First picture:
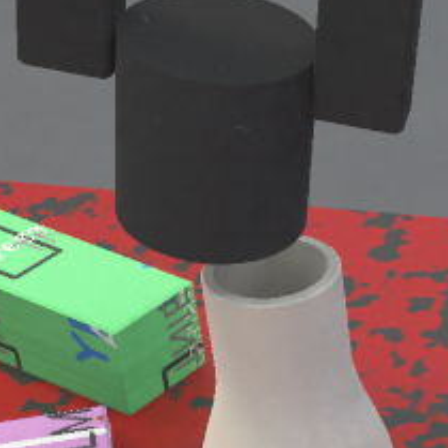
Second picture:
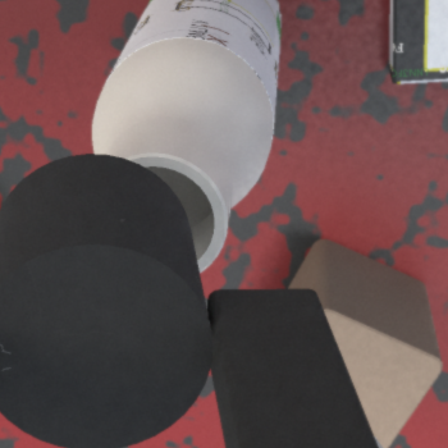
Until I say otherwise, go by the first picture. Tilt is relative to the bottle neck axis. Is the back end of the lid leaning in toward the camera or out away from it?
toward
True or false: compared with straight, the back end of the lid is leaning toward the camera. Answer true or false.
true
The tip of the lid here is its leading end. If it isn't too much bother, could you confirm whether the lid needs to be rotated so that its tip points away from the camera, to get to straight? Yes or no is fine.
No
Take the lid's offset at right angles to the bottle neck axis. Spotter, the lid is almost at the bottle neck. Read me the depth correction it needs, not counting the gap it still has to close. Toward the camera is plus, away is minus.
+2 mm
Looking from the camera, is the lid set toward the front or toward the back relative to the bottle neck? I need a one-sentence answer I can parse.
It is set toward the back.
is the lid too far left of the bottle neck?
yes
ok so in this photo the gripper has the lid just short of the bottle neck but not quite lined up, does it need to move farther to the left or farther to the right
farther to the right
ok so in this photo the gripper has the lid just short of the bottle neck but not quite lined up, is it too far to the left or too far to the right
too far to the left
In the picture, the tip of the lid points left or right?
left
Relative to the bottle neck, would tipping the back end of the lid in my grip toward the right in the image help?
No
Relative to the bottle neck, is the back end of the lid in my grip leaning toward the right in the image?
Yes
